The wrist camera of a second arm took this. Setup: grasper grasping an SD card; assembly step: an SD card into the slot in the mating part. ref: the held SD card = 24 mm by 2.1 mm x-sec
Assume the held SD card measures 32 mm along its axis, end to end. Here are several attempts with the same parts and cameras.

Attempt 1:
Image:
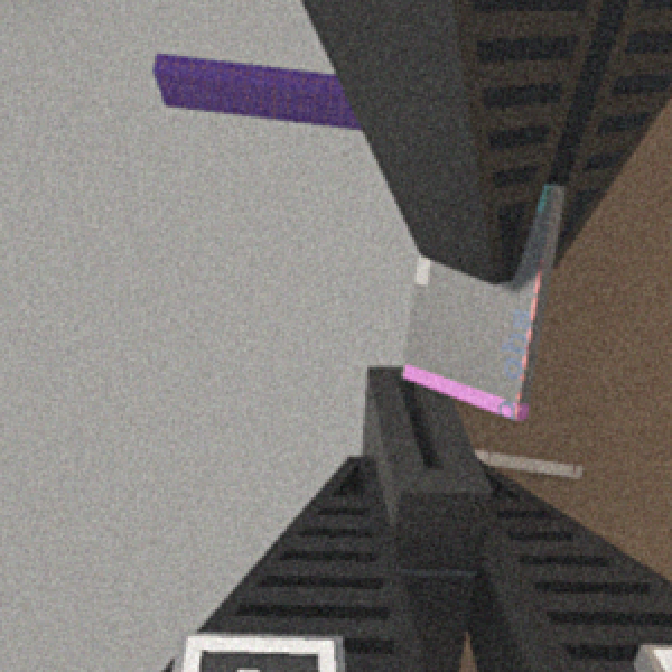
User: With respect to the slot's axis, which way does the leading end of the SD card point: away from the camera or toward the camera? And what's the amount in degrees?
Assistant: 17.4° toward
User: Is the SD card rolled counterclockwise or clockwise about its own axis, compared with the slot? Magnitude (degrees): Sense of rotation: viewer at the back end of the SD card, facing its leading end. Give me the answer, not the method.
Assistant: 29.1° counterclockwise
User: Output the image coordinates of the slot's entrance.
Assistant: (419, 419)
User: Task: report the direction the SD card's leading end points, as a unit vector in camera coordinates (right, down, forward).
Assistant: [-0.10, 0.98, 0.16]

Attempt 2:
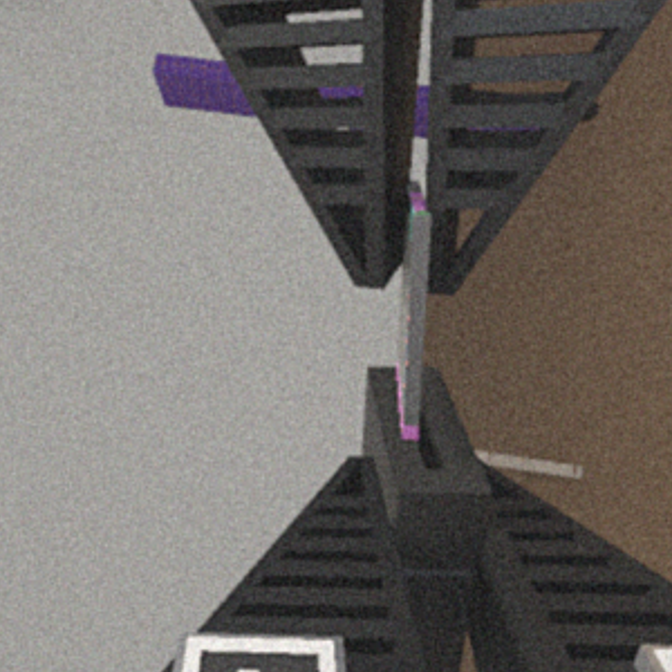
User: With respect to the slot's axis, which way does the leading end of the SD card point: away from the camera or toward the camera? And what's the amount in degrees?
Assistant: 2.2° toward
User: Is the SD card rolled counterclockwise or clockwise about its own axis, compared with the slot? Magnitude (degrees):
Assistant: 7.0° clockwise
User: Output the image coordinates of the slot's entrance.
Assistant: (419, 419)
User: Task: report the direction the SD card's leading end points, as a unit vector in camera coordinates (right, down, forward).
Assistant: [0.04, 0.92, 0.38]

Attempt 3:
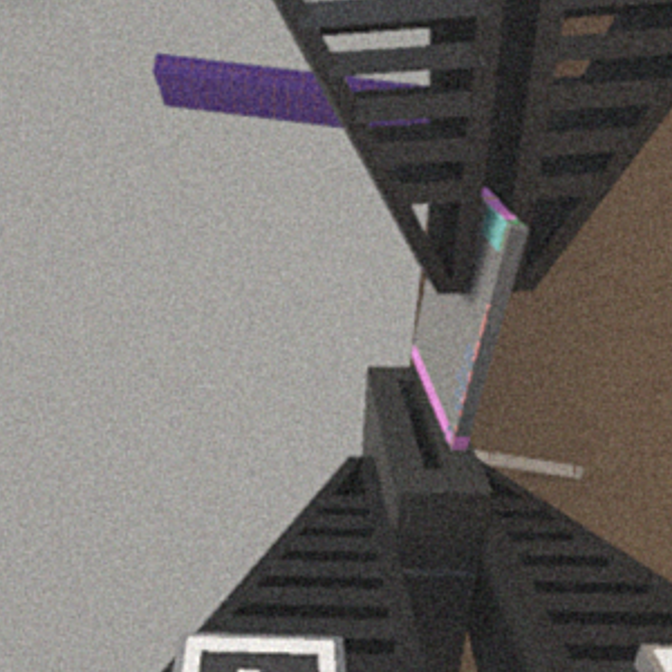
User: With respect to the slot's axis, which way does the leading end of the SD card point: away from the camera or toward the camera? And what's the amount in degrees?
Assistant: 3.4° away
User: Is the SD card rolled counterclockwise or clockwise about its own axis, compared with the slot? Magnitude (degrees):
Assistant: 3.5° counterclockwise
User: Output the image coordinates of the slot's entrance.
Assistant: (419, 419)
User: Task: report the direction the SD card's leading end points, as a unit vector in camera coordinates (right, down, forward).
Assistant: [-0.06, 0.87, 0.50]

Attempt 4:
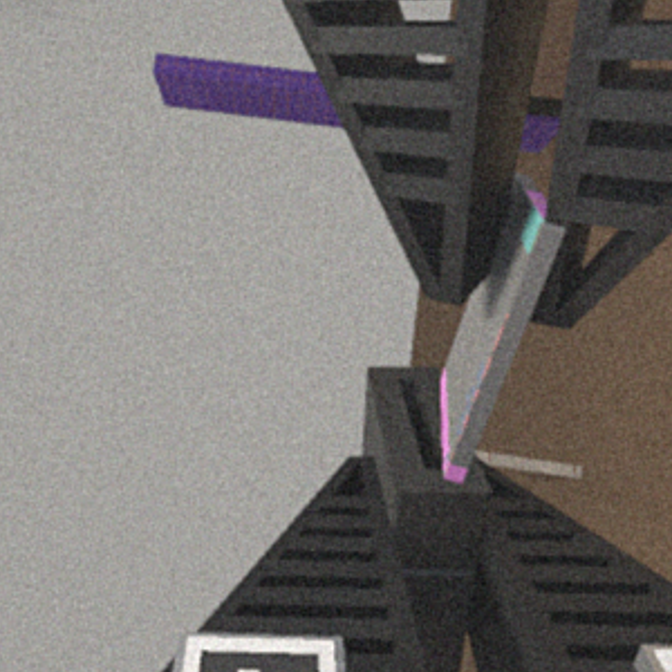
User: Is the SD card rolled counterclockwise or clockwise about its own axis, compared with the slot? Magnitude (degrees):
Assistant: 11.2° clockwise
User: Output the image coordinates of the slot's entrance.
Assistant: (419, 419)
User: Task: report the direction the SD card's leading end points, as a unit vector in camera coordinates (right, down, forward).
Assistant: [-0.17, 0.87, 0.46]

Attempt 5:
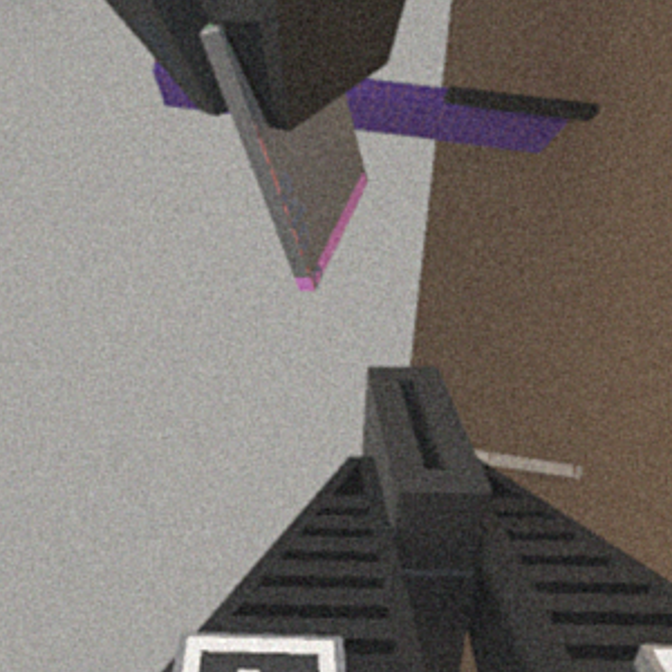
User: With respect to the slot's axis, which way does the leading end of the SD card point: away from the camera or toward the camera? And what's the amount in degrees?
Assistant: 18.3° away
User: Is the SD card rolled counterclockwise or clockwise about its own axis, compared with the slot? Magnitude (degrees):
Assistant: 23.7° clockwise
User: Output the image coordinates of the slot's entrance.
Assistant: (419, 419)
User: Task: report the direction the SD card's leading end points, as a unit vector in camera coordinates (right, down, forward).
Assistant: [0.33, 0.72, 0.61]

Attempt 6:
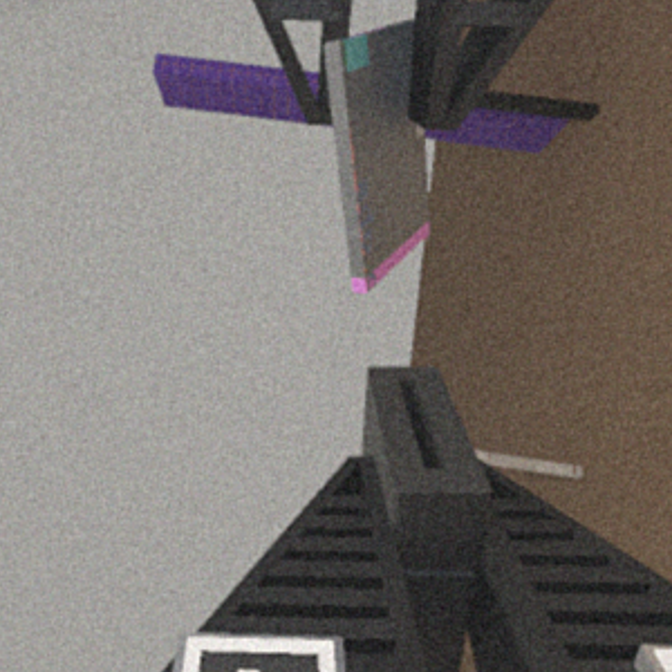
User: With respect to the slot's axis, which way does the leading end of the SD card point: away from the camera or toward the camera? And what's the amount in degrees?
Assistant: 2.8° away
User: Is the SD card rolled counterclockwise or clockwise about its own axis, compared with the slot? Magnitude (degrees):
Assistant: 31.6° clockwise
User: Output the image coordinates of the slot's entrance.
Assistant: (419, 419)
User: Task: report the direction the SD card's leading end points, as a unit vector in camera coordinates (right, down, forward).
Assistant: [0.17, 0.89, 0.43]

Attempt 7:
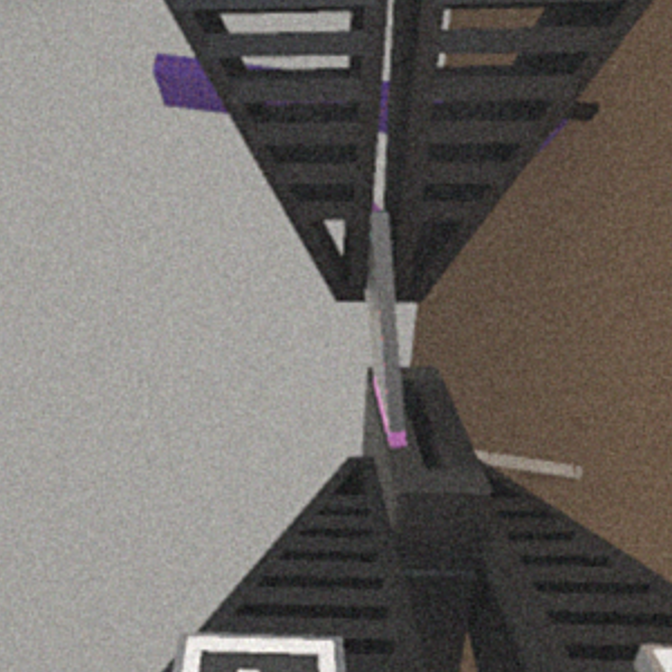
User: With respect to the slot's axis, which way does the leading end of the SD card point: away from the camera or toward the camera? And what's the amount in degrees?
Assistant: 7.8° toward
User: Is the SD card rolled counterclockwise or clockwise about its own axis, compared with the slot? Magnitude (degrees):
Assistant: 1.5° clockwise
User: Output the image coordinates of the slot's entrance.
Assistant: (419, 419)
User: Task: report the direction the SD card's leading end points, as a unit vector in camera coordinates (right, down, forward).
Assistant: [0.13, 0.96, 0.26]
